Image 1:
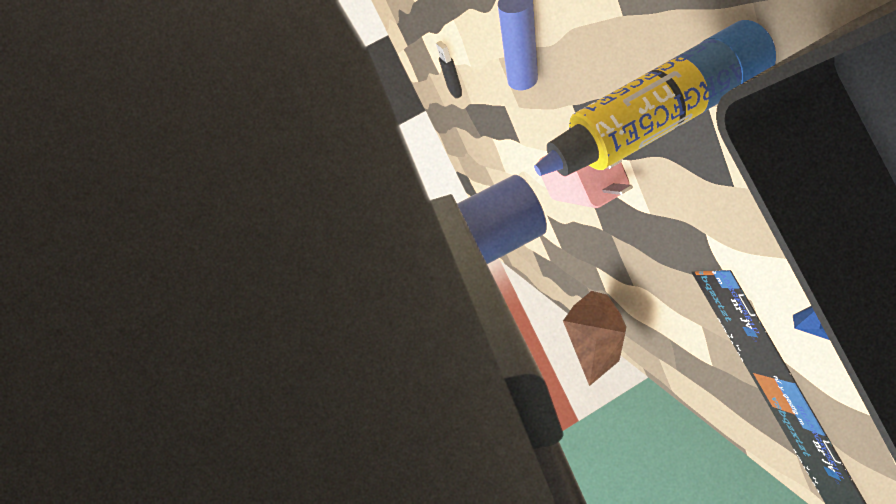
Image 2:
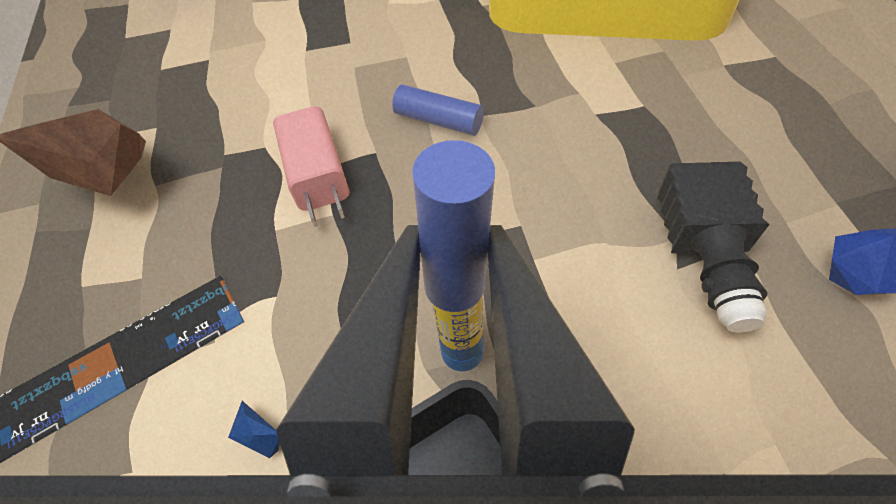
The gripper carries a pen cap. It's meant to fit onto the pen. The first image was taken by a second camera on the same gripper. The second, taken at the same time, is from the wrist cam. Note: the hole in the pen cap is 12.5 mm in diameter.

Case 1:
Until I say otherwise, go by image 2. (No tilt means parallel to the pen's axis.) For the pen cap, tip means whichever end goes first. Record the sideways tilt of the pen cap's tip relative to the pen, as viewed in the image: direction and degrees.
Left, 3°
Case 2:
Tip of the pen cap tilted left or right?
Left
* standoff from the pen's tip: 9.4 mm
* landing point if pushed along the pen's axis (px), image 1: (562, 185)
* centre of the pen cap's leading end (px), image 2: (454, 285)
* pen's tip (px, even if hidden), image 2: (453, 262)
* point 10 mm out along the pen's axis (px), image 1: (504, 189)
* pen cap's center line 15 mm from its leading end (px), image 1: (474, 232)
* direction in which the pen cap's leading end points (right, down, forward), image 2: [0.01, 0.54, 0.84]
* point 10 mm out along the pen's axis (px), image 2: (451, 243)
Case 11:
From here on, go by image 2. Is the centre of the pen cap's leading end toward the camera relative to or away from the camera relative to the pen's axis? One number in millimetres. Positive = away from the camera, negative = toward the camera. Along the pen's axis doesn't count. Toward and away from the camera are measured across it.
-12.9
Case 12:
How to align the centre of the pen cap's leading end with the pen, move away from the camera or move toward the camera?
away
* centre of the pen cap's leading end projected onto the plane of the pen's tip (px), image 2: (456, 301)
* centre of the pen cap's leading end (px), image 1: (529, 204)
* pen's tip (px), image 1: (537, 170)
